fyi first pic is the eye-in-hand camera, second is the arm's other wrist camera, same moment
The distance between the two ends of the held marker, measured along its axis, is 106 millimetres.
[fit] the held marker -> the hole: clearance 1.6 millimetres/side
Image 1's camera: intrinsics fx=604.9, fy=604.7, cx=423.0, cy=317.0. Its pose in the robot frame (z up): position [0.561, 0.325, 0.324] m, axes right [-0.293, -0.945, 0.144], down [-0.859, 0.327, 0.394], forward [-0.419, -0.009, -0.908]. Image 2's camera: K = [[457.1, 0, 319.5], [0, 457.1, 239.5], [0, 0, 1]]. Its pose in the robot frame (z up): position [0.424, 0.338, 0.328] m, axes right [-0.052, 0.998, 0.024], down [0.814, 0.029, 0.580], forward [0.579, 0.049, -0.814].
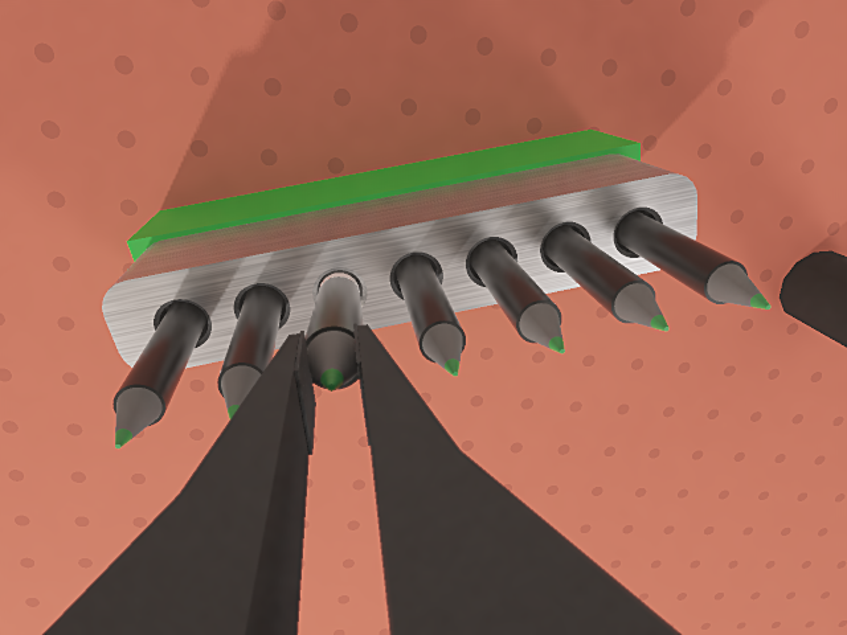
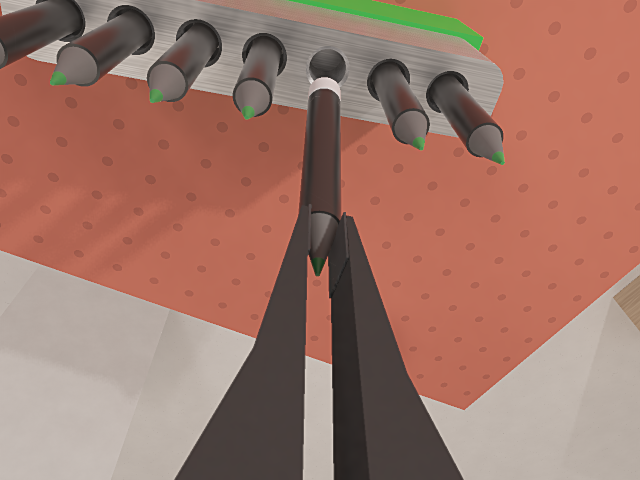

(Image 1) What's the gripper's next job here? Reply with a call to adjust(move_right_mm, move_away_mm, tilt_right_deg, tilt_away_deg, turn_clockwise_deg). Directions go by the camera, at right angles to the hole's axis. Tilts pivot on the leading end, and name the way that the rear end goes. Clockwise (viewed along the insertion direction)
adjust(0.2, 5.9, 1, 11, 0)
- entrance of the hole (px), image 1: (340, 293)
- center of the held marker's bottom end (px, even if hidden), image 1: (339, 292)
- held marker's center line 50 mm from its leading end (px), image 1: (337, 322)
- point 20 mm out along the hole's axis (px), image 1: (341, 313)
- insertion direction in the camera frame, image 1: [-0.14, -0.39, 0.91]
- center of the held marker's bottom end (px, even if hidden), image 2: (324, 91)
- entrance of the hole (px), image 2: (327, 69)
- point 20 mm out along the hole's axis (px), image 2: (329, 82)
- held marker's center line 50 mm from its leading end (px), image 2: (322, 158)
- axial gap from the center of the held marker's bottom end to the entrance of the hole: 14.6 mm
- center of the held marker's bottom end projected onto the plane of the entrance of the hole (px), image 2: (323, 81)
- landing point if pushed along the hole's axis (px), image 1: (338, 278)

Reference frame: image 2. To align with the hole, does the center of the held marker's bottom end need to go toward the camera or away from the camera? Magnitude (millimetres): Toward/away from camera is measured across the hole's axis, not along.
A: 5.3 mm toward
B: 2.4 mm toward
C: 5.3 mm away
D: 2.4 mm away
A

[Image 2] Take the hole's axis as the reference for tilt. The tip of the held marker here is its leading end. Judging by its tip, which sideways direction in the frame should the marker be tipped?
Left

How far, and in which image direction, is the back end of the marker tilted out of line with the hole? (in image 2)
4° to the left
